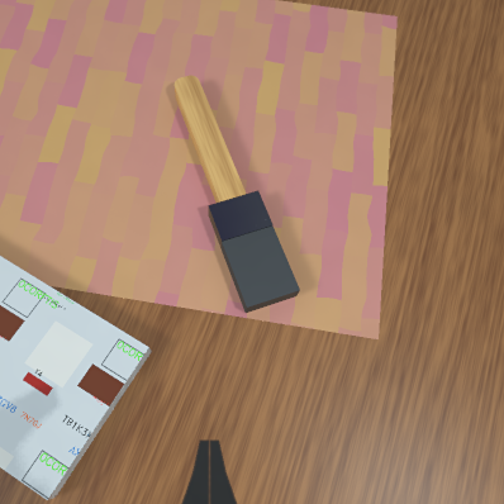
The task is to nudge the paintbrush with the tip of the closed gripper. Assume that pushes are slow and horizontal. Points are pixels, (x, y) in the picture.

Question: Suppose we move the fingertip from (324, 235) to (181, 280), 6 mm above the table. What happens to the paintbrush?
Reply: It slides, and turns clockwise by about 40° (seen from above).

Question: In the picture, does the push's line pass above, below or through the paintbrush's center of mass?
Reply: Below it

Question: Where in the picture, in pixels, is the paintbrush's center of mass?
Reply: (231, 198)

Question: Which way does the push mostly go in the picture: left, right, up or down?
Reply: left
